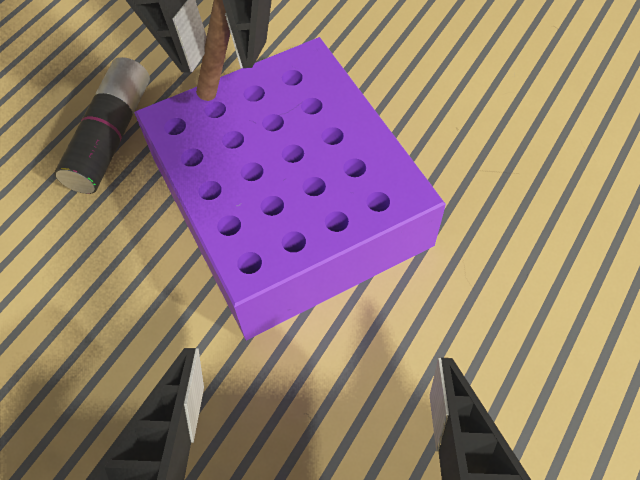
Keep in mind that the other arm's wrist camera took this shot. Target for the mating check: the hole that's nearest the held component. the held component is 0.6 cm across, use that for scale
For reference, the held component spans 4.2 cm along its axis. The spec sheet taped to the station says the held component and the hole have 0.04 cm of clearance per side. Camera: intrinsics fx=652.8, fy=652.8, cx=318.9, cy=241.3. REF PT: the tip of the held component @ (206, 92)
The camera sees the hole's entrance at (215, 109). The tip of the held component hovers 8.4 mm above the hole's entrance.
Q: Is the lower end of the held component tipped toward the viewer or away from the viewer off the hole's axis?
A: away
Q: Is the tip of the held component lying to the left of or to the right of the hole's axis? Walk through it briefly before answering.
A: Lower end at (206, 92), hole at (215, 109)
Gap along the axis ≈ 8.4 mm
Pushed straight in, it lands at (211, 111)
Its miss has a component of 4.4 px to the left
Scale that way ≈ 3.22 px/mm
Offset = 4.4 / 3.22 = 1.4 mm
=> left
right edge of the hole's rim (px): (225, 107)
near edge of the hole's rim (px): (217, 117)
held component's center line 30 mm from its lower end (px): (221, 19)
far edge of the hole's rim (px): (213, 101)
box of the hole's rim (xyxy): [204, 101, 226, 118]
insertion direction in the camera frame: [0.03, 0.49, 0.87]
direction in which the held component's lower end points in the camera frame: [-0.28, 0.45, 0.85]
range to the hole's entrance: 21.1 cm
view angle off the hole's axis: 42 degrees
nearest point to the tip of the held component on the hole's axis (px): (210, 91)
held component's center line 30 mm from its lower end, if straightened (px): (185, 14)
